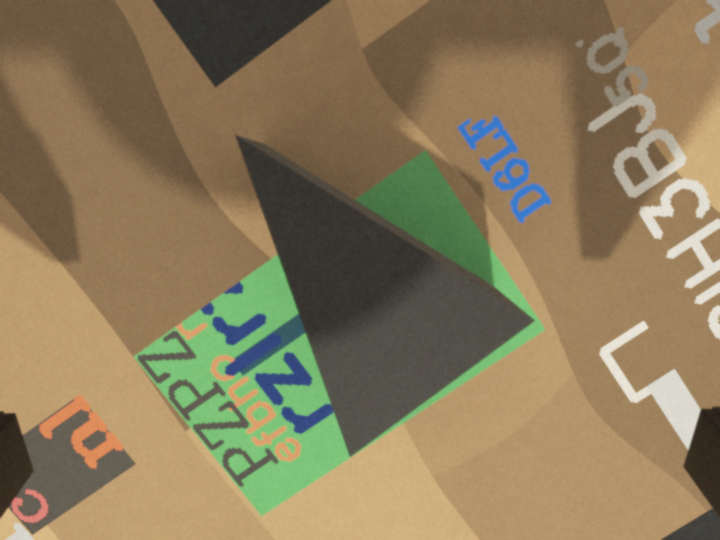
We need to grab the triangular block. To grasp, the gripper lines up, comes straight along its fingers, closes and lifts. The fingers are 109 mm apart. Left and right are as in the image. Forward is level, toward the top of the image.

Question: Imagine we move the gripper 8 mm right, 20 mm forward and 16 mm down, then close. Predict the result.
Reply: It's held firmly, and lifts cleanly.

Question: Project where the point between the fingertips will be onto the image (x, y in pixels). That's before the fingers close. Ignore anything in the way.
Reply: [401, 300]
